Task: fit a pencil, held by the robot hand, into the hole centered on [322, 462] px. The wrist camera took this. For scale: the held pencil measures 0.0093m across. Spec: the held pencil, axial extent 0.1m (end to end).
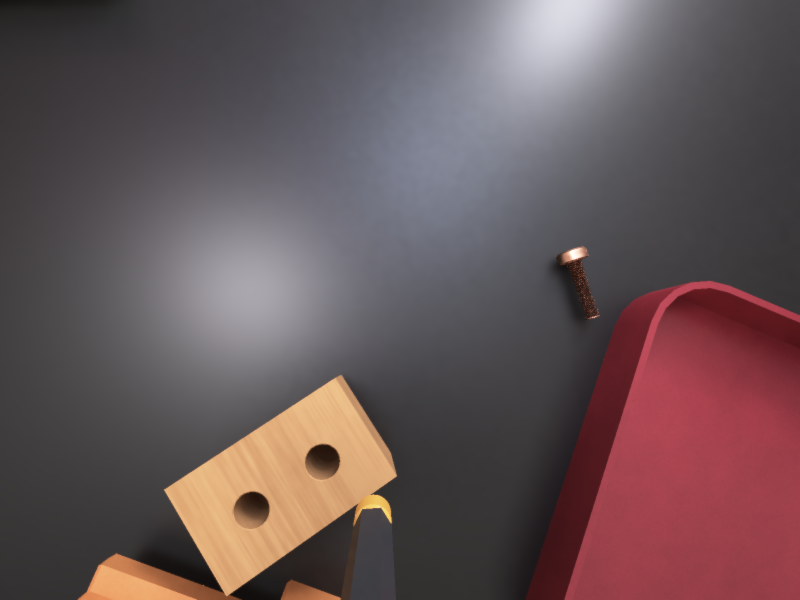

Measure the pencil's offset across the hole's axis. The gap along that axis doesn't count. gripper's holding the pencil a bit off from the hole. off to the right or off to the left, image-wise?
to the right
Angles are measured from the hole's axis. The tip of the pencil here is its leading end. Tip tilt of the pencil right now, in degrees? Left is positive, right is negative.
-2°
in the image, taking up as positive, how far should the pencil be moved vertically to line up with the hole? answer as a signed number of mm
+11 mm
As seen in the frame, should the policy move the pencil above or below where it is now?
Above
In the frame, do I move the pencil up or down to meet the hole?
up
